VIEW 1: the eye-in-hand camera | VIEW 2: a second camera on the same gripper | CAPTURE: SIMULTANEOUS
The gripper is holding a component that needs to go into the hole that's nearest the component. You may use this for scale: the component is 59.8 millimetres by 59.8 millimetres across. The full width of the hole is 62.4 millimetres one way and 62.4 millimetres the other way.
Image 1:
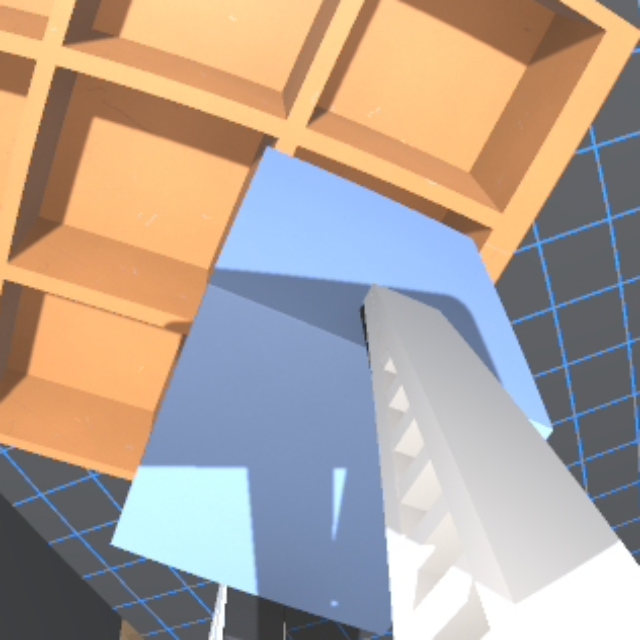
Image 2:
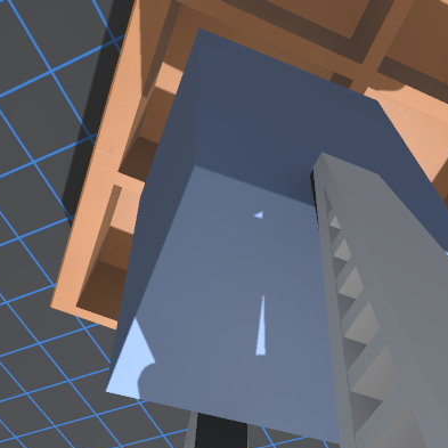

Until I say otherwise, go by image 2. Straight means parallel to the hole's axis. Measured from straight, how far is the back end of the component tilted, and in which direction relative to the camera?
2°, away from the camera

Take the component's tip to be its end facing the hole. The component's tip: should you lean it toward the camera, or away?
away

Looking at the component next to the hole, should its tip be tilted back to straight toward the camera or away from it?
Its tip should be tilted back away from the camera.

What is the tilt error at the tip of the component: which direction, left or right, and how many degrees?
Left, 7°

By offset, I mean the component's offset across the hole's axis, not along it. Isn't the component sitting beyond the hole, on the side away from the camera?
Yes

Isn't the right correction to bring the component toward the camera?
Yes

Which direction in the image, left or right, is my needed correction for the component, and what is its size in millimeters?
Left, 9.5 mm

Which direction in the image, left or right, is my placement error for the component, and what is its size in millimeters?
Right, 9.5 mm

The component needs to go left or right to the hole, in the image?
Left
